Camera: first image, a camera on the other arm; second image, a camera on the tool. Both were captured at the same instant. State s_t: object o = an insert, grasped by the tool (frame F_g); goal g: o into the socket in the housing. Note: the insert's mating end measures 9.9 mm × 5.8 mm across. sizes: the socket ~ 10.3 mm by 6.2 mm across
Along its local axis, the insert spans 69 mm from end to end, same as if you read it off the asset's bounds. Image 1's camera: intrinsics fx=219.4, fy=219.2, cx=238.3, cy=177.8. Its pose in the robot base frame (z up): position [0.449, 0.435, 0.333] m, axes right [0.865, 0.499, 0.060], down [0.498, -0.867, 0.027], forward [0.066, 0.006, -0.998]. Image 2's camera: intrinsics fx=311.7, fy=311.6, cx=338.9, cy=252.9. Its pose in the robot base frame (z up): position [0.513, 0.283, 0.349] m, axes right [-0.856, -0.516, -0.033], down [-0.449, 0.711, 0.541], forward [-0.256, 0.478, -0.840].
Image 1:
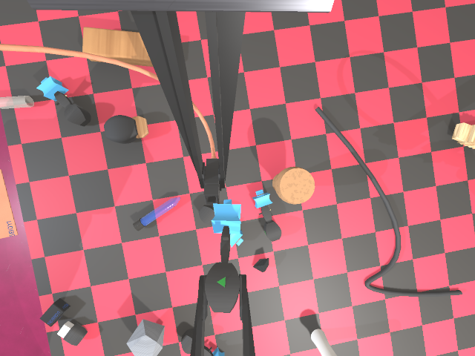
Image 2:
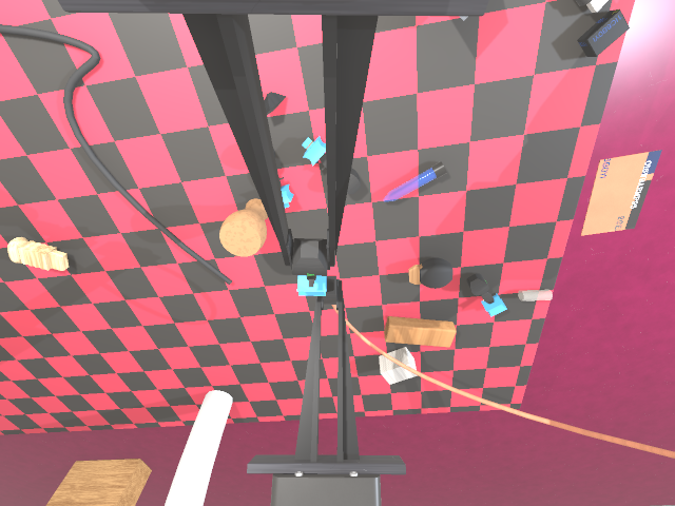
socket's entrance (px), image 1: (211, 199)
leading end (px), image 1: (227, 202)
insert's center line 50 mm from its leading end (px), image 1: (223, 274)
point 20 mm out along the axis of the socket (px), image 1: (210, 225)
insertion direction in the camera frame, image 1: [-0.03, -0.83, 0.56]
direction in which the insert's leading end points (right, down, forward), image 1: [0.02, -0.81, 0.58]
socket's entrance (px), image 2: (329, 284)
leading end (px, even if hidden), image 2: (312, 283)
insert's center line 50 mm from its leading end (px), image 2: (310, 261)
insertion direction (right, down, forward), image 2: [-0.01, 0.37, 0.93]
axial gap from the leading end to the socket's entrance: 0.2 cm
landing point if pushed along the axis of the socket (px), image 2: (313, 283)
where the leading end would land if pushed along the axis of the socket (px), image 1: (228, 200)
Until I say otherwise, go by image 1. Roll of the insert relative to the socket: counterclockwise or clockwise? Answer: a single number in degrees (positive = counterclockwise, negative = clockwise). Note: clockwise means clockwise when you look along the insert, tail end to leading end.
0.0
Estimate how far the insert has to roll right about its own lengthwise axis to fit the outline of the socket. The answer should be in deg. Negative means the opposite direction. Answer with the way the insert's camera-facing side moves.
0.0
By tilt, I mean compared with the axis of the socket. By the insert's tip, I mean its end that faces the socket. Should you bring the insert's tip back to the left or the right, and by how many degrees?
The left, 2.9°
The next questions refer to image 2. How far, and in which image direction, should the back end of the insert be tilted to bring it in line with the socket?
2.5° to the left
